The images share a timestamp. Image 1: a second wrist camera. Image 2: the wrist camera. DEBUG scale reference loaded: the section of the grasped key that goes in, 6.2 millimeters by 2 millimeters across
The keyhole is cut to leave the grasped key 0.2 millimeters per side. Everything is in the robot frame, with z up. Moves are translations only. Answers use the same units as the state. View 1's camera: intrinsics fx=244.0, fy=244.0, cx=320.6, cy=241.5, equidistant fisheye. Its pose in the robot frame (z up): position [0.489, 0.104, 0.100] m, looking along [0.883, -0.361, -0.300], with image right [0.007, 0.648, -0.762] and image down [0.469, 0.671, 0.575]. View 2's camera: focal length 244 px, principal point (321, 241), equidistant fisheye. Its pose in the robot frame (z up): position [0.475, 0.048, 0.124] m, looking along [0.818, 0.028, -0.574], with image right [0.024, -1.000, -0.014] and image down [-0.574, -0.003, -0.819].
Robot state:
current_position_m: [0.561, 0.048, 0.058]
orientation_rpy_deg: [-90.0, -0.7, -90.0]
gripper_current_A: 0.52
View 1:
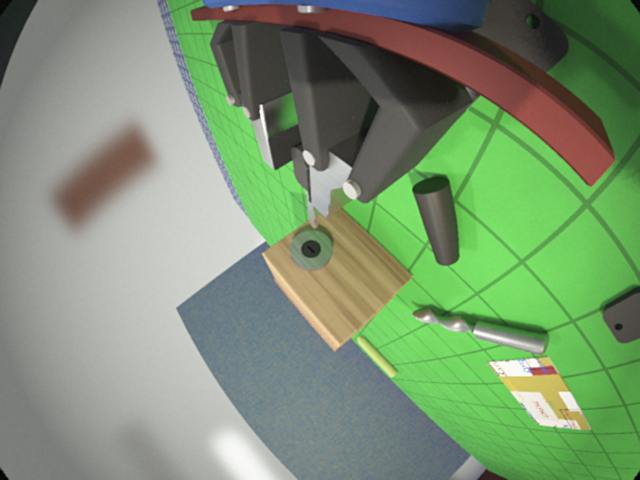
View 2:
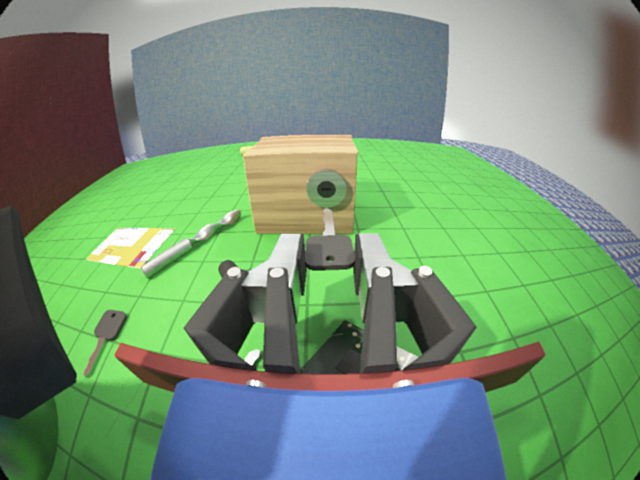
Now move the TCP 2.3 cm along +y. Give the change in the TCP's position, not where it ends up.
[0.000, 0.023, 0.000]
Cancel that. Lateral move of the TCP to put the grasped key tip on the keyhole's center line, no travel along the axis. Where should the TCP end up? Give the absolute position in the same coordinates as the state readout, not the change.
[0.561, 0.048, 0.062]
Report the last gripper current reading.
0.52 A
